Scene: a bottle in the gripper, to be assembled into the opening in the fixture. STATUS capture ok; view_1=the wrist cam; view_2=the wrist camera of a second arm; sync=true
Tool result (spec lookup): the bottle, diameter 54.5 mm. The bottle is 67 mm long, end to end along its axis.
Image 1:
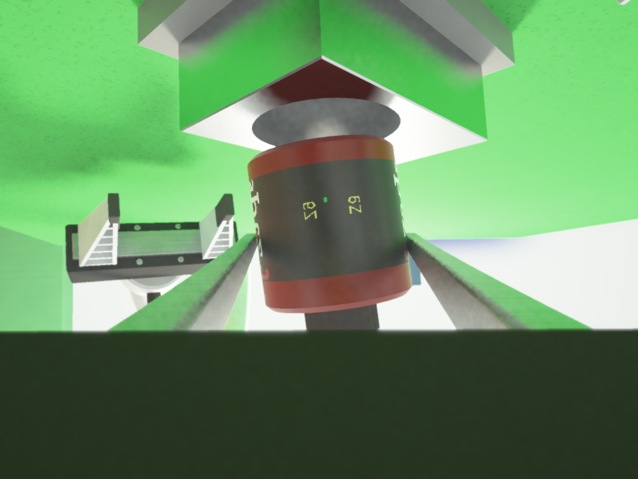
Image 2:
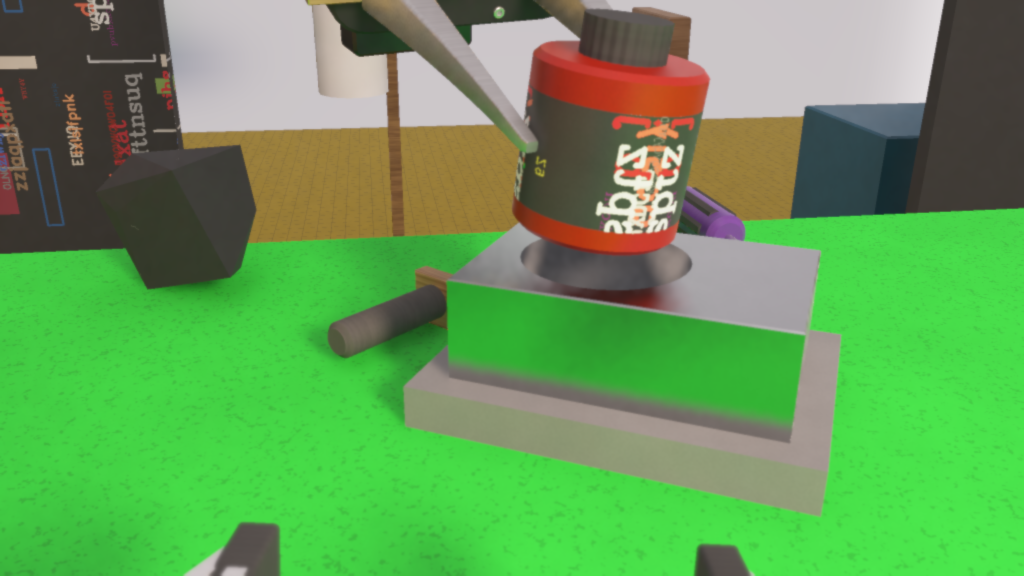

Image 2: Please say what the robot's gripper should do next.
Swing the bottle's tail end 7.2° left, pivoting on its leading end. Move the bottle 5 mm right and 2 mm towards the camera. Then slide it straight in.

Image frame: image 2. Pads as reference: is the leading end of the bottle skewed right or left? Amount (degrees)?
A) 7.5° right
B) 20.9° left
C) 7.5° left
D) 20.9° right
C

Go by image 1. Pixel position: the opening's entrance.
(326, 129)

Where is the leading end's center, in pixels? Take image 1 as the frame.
(319, 153)

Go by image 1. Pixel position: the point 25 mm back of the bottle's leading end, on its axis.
(328, 219)

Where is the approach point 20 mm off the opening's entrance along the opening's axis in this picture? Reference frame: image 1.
(328, 180)

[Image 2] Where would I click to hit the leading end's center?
(592, 224)

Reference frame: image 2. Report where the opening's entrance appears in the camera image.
(605, 257)

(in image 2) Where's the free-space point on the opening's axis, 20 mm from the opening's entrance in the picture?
(608, 199)

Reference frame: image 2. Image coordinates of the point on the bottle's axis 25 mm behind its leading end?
(605, 151)

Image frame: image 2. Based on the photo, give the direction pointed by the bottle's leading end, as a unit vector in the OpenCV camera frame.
[-0.13, 0.90, 0.42]

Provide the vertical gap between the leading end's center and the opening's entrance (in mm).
11

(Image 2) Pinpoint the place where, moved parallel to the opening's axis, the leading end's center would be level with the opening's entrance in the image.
(591, 255)

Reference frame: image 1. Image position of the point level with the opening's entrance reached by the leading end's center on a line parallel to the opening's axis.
(318, 125)

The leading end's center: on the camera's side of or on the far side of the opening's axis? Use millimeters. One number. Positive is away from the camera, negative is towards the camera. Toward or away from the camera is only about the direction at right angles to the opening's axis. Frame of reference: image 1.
-4

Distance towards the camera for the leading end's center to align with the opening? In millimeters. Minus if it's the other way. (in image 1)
-4

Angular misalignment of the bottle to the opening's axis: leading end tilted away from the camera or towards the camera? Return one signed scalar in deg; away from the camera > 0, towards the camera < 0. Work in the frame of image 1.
-5.6

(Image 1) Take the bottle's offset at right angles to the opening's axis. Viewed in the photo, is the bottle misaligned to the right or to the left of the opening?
Left

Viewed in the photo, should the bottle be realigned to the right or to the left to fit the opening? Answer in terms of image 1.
Right
